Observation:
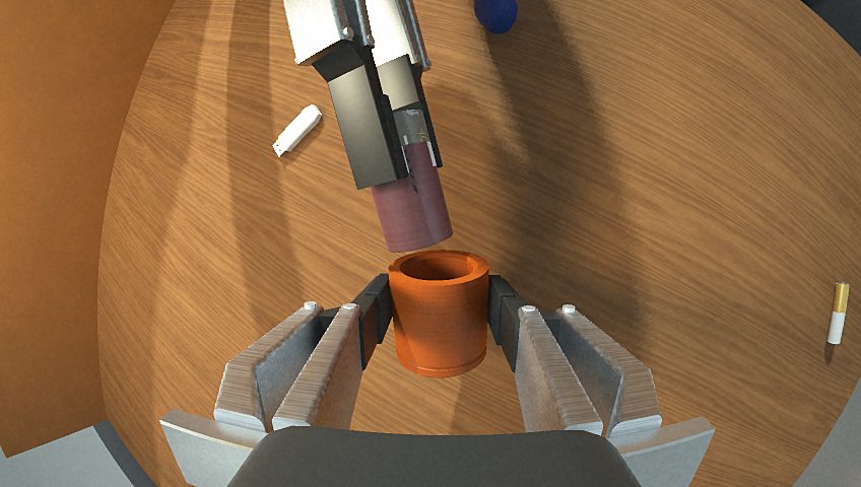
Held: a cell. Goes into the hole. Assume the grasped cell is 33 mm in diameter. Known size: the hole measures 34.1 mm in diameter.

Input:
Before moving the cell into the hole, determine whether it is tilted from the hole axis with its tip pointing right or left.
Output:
right

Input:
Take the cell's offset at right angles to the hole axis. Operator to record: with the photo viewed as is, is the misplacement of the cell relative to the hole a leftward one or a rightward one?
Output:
Leftward

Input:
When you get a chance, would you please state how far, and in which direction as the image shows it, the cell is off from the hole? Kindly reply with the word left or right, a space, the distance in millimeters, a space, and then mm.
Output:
left 8.2 mm

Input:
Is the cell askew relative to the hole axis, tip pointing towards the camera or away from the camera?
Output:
towards

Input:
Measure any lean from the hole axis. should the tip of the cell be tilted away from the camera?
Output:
yes

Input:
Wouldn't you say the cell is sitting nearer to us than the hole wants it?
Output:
No

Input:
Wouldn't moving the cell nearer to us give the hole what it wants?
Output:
Yes
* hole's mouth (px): (438, 265)
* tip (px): (420, 241)
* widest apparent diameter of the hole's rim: 70 px
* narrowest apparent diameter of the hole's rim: 25 px
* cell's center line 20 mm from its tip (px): (410, 202)
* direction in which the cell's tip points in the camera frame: [0.24, 0.95, 0.22]
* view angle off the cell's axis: 78 degrees
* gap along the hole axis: 10.9 mm
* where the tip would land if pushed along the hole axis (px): (421, 262)
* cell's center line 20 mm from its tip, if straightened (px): (418, 201)
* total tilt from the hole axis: 12 degrees
